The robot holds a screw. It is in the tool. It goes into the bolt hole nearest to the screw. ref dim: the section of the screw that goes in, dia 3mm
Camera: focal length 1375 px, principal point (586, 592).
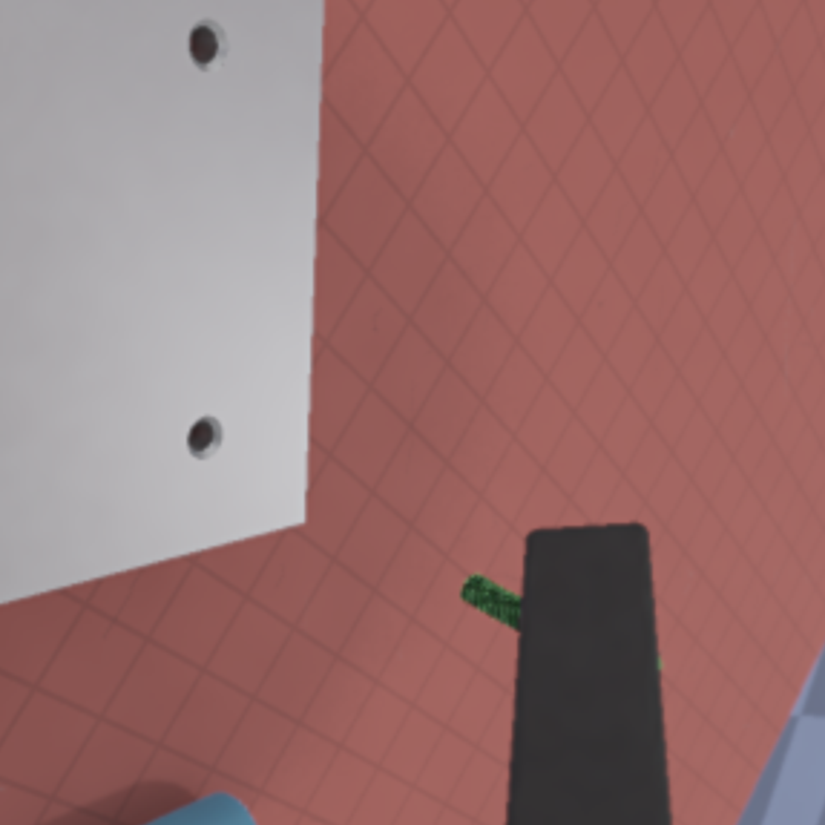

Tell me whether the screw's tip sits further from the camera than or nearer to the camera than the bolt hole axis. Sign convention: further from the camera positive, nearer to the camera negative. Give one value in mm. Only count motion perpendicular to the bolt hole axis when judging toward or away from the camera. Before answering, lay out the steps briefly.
Tip at (470, 587), bolt hole at (205, 437)
Gap along the axis ≈ 43.9 mm
Pushed straight in, it lands at (160, 459)
Its miss has a component of 33.5 px nearer to the camera
Scale that way ≈ 7.3 px/mm
Offset = 33.5 / 7.3 = 4.6 mm
=> -4.6
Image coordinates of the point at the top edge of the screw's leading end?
(477, 572)
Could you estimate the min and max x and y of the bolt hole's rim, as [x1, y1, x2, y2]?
[192, 421, 218, 453]
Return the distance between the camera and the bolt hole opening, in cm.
15.7 cm
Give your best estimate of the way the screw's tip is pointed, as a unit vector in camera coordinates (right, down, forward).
[-0.79, -0.42, 0.44]
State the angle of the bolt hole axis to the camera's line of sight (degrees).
42 degrees
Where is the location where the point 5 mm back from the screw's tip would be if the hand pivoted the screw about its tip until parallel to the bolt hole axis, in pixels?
(513, 604)
